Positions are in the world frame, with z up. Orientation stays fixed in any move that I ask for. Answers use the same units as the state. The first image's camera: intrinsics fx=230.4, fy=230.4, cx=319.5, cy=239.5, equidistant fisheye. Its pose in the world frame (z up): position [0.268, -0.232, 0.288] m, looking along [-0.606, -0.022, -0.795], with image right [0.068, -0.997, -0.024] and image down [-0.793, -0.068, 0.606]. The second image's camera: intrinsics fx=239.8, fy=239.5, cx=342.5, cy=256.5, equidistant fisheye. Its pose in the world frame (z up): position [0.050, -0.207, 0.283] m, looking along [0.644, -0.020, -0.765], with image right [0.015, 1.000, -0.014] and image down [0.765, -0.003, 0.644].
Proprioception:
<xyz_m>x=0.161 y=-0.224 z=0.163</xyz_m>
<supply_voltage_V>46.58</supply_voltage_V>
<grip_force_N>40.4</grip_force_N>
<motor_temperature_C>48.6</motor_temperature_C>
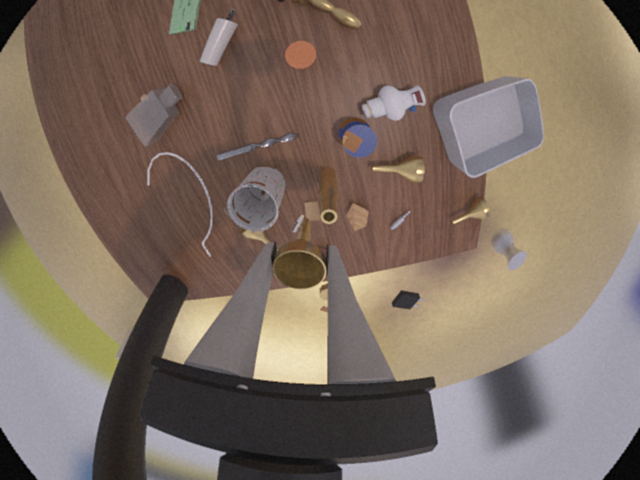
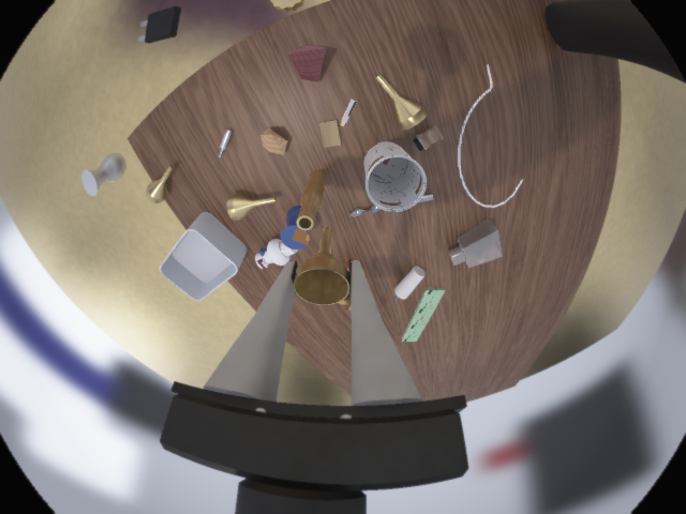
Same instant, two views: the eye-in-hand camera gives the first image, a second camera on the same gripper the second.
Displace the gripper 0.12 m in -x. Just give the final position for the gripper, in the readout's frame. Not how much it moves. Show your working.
Now at x=0.161 y=-0.224 z=0.163
Move by x=-0.120 y=0.000 z=0.000
x: 0.161 - 0.120 = 0.041
y: -0.224 + 0.000 = -0.224
z: 0.163 + 0.000 = 0.163
=> x=0.041 y=-0.224 z=0.163
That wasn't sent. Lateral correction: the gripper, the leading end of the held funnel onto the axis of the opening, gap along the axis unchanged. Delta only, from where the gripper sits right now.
x=0.000 y=-0.020 z=0.000
